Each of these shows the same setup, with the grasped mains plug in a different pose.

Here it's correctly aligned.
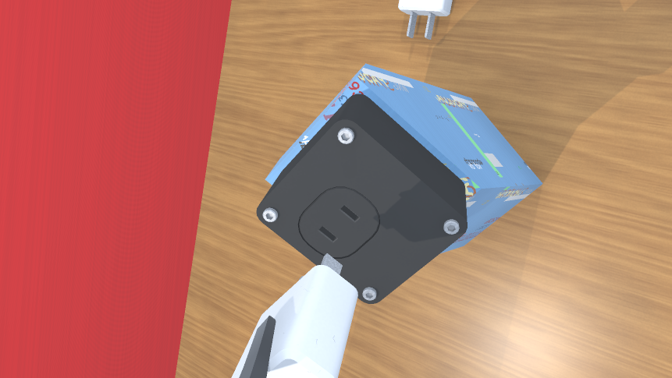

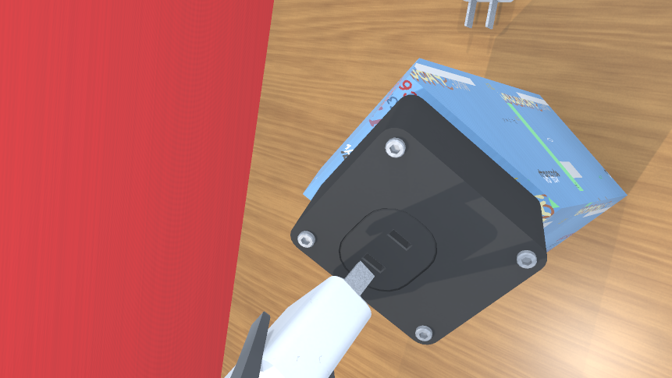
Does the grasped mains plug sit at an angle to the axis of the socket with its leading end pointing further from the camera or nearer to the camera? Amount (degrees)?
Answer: nearer, 7°
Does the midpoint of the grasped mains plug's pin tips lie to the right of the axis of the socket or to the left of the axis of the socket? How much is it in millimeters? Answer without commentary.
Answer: left, 6.3 mm
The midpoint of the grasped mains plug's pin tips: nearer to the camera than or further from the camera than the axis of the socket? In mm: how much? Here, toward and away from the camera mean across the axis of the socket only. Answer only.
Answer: further, 10.3 mm
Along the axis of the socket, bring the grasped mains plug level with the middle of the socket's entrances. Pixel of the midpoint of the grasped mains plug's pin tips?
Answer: (358, 269)
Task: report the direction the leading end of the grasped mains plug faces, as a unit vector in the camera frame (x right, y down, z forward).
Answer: [0.47, -0.44, 0.76]
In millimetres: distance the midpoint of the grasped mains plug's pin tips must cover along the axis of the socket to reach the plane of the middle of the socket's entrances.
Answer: 3.8 mm
